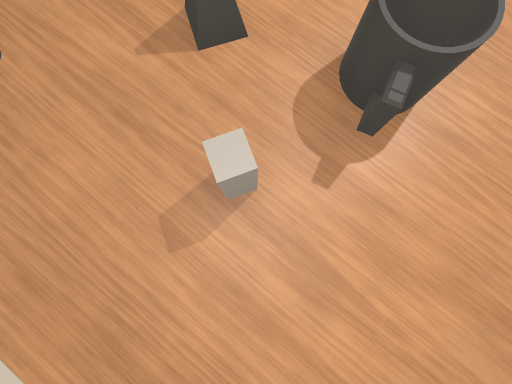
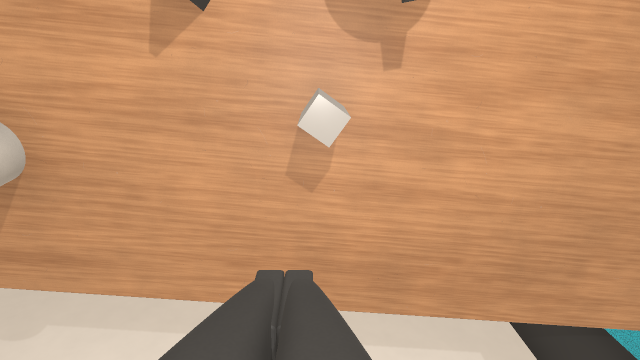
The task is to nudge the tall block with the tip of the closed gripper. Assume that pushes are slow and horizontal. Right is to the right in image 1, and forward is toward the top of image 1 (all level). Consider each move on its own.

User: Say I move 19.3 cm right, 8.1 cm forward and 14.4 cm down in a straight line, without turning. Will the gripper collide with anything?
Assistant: Yes.

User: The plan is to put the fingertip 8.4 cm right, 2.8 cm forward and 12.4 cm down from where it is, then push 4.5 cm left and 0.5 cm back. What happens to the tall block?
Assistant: It starts to tip over.
